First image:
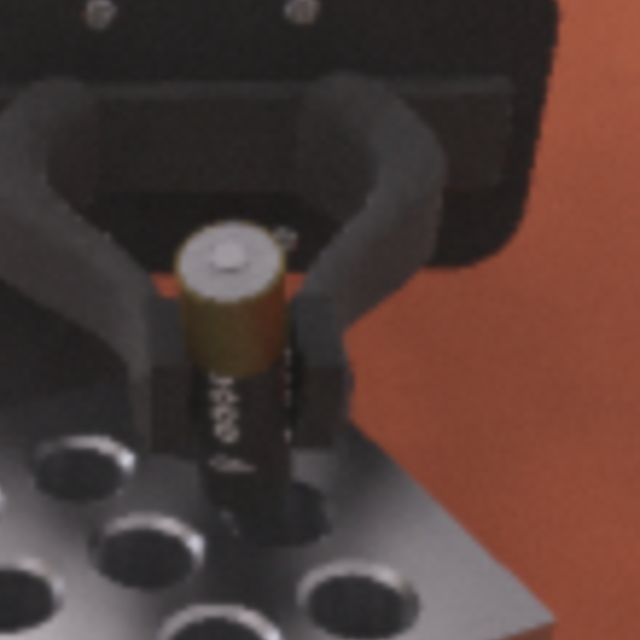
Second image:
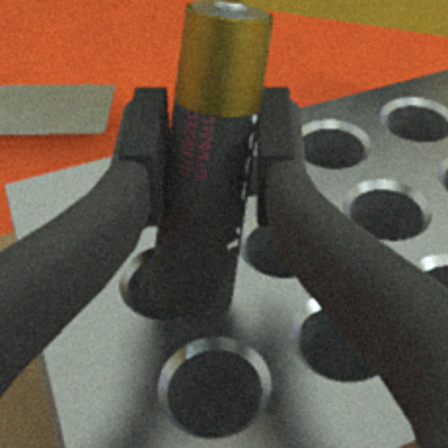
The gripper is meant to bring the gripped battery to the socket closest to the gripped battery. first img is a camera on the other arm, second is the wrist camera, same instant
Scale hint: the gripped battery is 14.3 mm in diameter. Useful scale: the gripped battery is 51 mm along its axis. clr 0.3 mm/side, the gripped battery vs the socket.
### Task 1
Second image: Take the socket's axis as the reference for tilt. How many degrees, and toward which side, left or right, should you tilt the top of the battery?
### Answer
10.1 degrees, left

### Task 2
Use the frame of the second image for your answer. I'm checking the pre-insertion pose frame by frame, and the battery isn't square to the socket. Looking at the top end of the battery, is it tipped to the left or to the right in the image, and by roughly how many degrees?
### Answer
To the right, about 10.1°

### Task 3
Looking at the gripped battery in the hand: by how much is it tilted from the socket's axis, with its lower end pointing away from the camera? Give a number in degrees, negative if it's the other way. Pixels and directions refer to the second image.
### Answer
-16.5

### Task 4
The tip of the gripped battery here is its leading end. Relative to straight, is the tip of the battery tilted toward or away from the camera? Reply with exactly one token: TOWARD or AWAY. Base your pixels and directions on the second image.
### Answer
TOWARD

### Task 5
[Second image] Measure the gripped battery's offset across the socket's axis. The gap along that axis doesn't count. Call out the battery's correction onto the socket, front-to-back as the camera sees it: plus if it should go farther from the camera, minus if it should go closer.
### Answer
+6 mm

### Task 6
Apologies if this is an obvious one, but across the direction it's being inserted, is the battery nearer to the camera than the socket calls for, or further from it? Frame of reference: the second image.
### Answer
nearer
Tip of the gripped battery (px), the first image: [246, 477]
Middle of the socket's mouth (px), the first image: [278, 511]
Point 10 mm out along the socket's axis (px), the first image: [283, 458]
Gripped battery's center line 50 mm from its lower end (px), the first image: [229, 261]
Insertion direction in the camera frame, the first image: [0.02, 0.78, 0.63]
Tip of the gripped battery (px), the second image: [190, 296]
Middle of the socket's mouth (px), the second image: [168, 280]
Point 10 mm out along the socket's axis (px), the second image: [166, 237]
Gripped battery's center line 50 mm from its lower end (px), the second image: [230, 9]
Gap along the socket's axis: 2 mm
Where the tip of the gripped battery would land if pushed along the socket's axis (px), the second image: [191, 305]
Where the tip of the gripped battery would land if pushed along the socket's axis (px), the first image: [245, 489]

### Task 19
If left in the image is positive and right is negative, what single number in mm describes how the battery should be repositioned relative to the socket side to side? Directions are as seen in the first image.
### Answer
-5 mm

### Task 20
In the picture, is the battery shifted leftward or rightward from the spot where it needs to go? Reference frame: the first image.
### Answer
It's shifted leftward.
